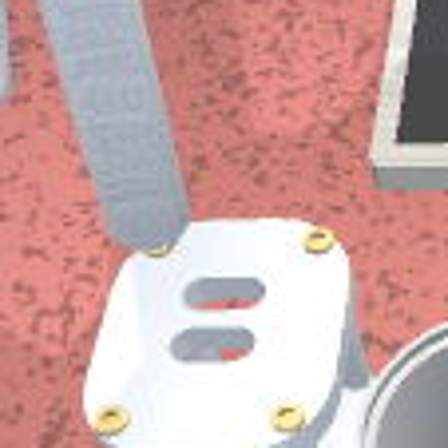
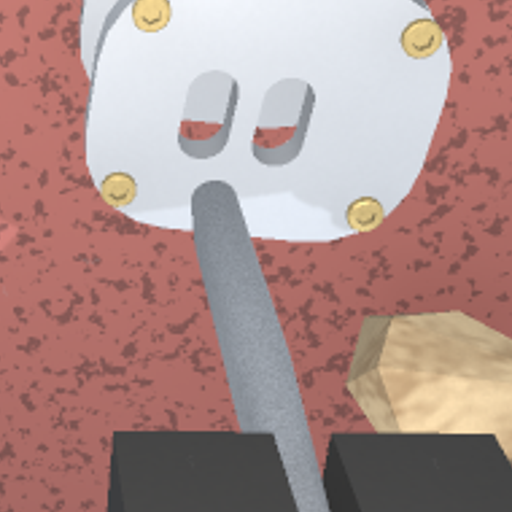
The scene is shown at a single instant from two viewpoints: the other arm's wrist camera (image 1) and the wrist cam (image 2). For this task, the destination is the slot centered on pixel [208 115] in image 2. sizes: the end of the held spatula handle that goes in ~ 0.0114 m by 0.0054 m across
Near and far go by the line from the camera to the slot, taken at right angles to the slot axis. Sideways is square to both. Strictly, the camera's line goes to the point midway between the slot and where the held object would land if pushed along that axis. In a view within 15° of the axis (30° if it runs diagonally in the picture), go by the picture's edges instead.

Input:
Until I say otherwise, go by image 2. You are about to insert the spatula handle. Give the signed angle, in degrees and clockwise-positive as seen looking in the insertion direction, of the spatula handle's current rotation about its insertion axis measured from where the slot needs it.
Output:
-16°
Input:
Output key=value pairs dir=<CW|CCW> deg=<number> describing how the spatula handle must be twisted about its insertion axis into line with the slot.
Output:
dir=CW deg=16
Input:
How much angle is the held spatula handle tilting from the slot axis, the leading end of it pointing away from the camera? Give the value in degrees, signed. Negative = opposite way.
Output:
5
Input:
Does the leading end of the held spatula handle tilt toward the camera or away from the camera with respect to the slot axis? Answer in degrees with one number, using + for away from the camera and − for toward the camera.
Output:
5
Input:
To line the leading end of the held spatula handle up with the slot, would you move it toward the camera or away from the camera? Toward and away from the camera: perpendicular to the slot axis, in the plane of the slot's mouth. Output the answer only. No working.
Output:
toward
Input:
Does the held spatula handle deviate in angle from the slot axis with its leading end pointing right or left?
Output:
left
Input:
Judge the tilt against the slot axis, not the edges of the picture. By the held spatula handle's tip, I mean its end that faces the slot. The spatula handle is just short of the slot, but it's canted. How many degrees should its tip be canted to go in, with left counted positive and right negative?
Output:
-2°
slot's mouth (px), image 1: (223, 293)
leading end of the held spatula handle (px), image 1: (154, 241)
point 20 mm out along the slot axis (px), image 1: (188, 200)
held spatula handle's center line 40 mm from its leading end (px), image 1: (93, 16)
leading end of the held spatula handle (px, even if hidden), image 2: (211, 209)
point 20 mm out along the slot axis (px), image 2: (225, 190)
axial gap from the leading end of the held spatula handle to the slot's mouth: 12.4 mm
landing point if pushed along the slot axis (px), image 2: (202, 163)
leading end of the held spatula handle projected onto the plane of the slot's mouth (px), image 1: (177, 297)
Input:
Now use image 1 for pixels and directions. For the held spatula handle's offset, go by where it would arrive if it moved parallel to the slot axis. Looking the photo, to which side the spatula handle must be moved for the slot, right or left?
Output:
Right
